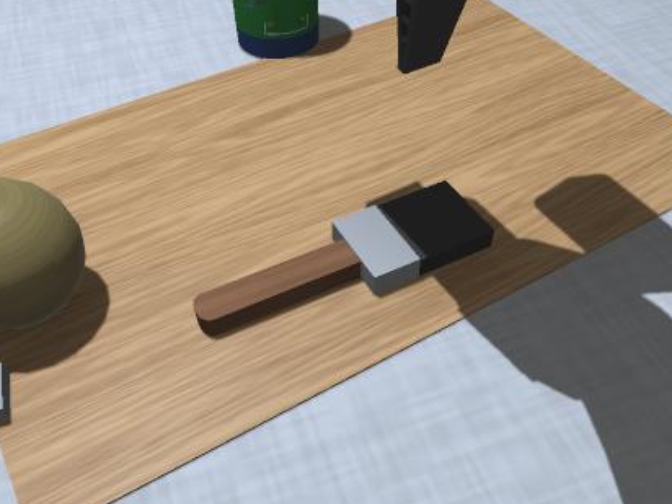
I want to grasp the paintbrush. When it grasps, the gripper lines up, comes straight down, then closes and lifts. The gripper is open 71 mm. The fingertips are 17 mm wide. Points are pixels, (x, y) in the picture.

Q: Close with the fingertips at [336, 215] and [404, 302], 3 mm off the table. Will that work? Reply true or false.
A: true
